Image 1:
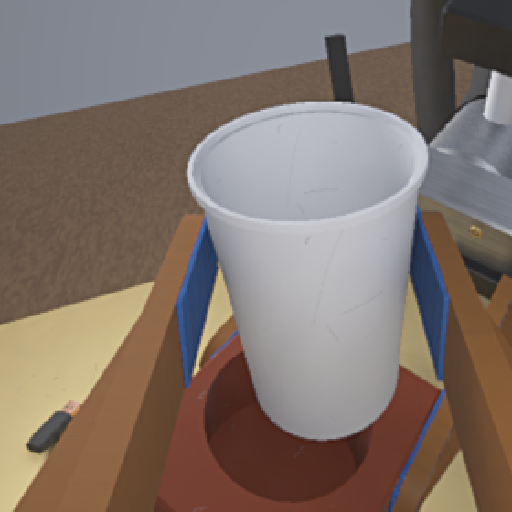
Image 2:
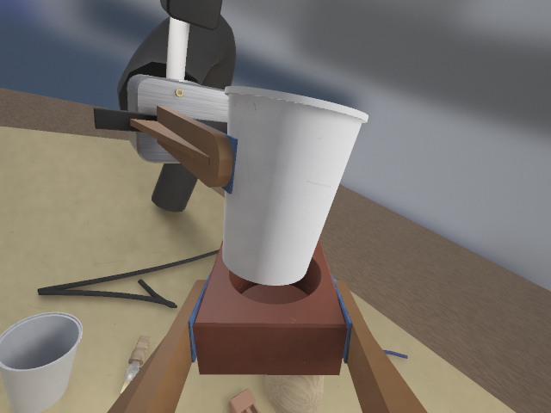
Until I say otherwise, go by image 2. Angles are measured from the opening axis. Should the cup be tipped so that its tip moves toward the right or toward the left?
Its tip should move toward the right.

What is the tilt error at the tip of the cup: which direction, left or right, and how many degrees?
Left, 10°

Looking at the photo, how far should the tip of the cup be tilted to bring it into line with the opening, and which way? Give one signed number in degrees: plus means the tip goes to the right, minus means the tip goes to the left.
10°

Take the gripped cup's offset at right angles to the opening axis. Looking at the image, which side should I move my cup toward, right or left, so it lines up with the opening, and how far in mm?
Right, 4.9 mm

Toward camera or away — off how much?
7.6 mm toward the camera.

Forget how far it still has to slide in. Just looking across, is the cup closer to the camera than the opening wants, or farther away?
closer

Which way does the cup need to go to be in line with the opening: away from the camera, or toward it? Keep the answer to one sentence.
It needs to go away from the camera.

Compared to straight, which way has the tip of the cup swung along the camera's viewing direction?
Toward the camera
